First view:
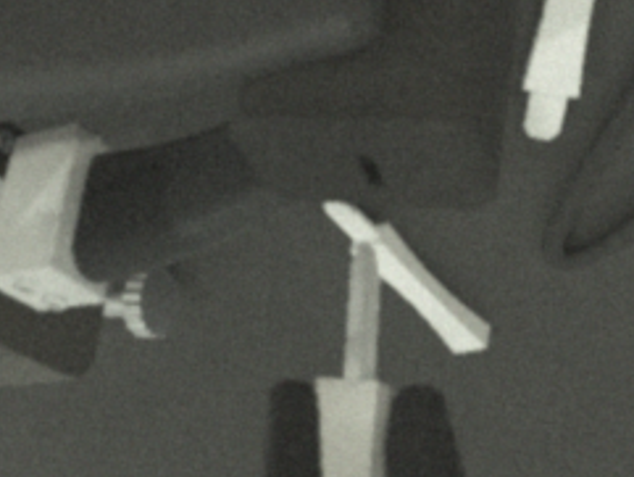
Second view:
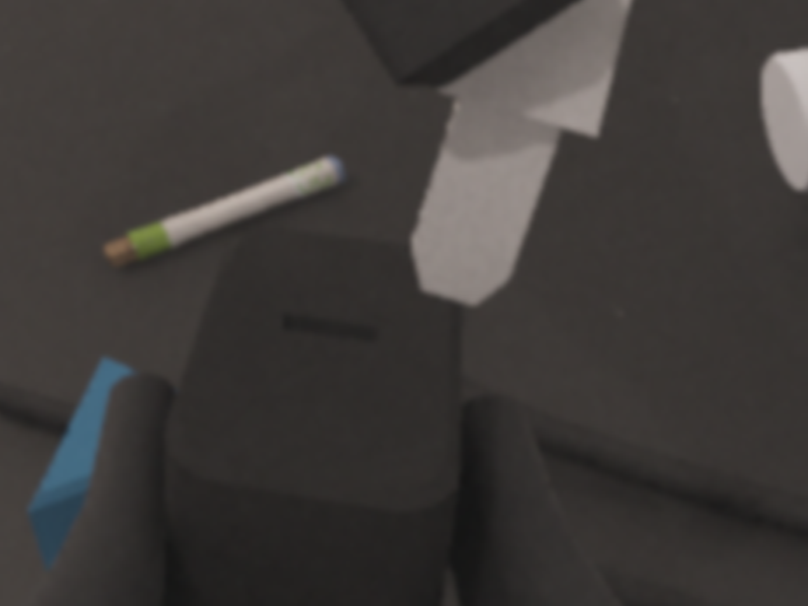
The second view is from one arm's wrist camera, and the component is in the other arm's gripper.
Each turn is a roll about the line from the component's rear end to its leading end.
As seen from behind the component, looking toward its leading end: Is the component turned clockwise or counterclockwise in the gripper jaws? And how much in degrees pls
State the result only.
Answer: 20° counterclockwise
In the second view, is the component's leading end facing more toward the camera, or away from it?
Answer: away
